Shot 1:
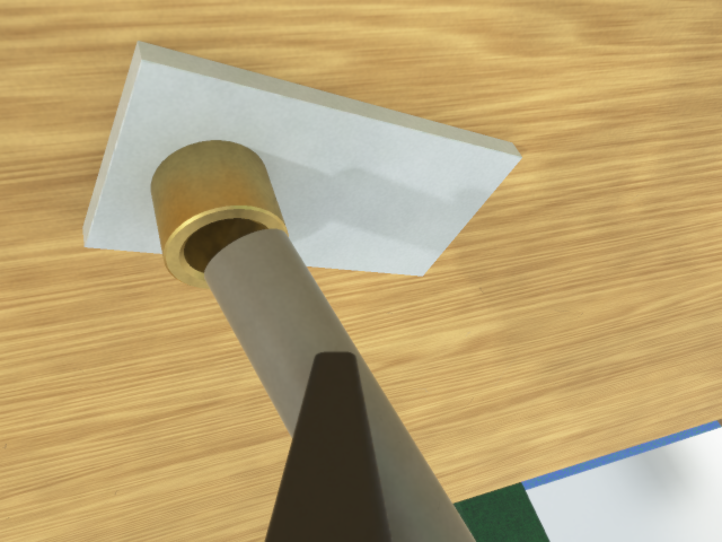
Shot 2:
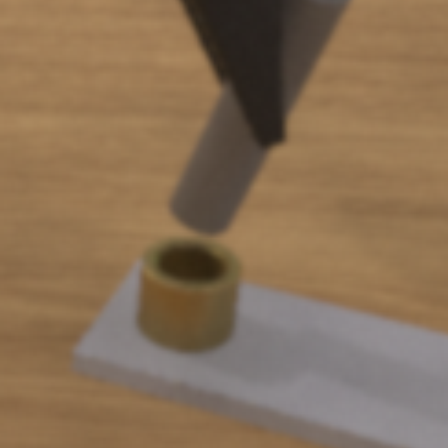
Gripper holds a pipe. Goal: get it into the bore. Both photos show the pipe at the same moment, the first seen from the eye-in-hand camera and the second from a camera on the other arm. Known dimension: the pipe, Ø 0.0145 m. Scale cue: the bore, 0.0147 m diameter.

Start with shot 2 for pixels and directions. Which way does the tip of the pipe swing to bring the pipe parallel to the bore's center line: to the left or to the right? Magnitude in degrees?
Right, 16°
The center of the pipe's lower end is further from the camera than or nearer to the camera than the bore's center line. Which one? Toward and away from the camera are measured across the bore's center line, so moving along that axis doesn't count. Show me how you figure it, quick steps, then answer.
Shot 2: tip at (200, 212), bore at (191, 261)
Shot 1: tip at (246, 258), bore at (228, 251)
Let g be the gap along the axis, d the offset away from shot 2's camera, and s the offset to the right in shot 2
s ≈ 0.6 mm
In shot 2 it looks 10.9 mm out along the axis: 0.84 g + 0.54 d = 10.9
In shot 1 it looks 1.7 mm out along the axis: 0.77 g - 0.61 d + 0.16 s = 1.7
Solving: g = 8.1 mm, d = 7.6 mm
=> Further
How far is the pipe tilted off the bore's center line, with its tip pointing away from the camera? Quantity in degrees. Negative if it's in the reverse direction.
9
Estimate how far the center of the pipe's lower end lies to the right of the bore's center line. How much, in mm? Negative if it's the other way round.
0.6
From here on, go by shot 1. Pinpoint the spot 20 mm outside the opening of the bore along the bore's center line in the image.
(254, 348)
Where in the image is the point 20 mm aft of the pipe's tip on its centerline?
(309, 365)
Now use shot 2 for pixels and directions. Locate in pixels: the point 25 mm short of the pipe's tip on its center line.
(243, 125)
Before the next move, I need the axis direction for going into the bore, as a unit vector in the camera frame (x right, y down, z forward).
[-0.03, 0.86, 0.51]
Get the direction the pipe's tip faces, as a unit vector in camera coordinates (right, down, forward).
[-0.28, 0.71, 0.64]
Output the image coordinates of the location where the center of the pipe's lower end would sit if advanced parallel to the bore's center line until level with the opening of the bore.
(196, 243)
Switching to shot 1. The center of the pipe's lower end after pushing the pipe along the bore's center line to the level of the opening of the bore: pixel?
(236, 220)
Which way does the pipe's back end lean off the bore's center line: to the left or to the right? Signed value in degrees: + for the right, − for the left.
13
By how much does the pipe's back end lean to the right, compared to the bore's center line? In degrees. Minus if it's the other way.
13
